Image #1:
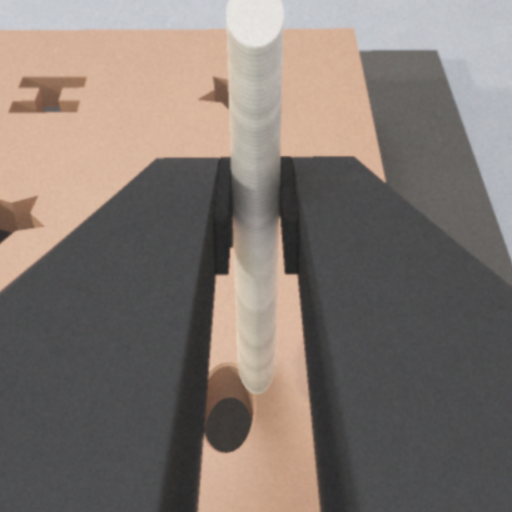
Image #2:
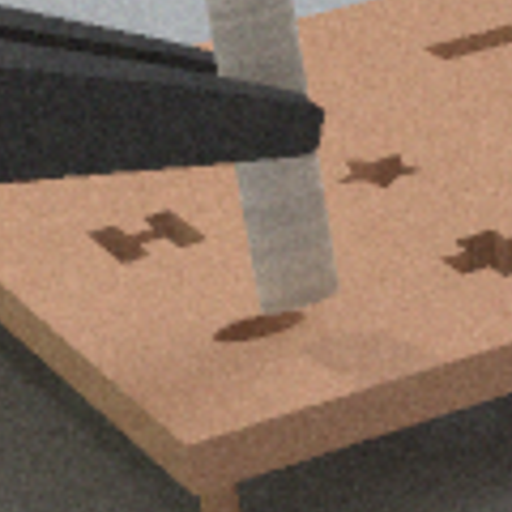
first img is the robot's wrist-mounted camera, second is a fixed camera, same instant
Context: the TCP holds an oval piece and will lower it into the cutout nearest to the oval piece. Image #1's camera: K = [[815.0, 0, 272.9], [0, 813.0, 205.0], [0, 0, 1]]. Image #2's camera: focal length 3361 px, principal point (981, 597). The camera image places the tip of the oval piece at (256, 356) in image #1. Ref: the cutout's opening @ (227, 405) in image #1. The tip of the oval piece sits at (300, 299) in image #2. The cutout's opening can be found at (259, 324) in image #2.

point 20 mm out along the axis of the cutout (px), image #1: (222, 301)
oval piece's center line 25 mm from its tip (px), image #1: (256, 220)
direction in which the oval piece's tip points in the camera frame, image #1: [-0.01, 0.74, 0.67]
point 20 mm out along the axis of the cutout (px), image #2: (240, 194)
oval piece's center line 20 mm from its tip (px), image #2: (278, 168)
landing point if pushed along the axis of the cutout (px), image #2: (303, 325)
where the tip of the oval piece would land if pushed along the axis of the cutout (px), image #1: (257, 375)
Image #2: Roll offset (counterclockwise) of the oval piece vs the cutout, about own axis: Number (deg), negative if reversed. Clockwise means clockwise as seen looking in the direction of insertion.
0.0
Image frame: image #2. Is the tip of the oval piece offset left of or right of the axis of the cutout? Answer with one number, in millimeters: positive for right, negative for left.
6.1
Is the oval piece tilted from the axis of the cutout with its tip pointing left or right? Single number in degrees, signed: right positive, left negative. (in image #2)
1.7
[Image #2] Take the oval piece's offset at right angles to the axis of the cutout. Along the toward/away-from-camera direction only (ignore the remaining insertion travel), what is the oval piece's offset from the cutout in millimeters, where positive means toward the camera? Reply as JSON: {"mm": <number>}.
{"mm": 1.8}
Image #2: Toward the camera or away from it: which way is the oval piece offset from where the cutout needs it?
Toward
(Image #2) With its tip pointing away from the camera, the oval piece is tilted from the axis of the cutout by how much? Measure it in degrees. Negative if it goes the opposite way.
0.9
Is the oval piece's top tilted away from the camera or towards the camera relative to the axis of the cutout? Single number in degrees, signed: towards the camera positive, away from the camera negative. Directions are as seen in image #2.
0.9
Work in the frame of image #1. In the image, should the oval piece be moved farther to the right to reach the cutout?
No
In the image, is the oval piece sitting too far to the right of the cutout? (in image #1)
Yes
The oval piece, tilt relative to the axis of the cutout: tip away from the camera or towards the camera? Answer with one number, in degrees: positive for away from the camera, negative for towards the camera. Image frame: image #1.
1.9
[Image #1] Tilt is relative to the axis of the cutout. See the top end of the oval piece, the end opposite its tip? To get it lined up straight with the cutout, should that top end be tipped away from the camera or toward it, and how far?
Away from the camera, 1.9 degrees.
